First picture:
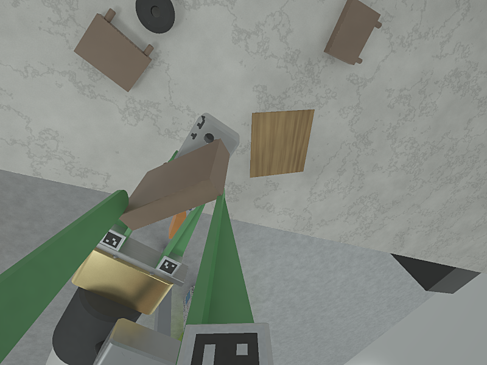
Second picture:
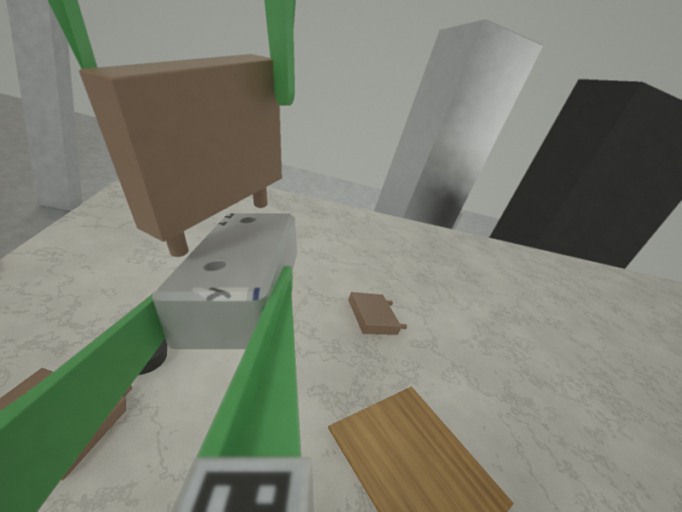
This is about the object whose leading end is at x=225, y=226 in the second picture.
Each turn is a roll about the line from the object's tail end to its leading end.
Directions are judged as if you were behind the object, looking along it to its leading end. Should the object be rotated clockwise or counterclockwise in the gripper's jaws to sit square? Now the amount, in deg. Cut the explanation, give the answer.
25° clockwise
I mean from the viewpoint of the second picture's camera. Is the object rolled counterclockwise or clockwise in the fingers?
counterclockwise
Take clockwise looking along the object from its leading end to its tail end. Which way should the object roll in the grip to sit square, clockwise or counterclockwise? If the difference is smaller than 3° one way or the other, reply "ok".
counterclockwise
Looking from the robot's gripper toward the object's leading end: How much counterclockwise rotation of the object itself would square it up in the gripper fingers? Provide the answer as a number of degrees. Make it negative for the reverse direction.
-25
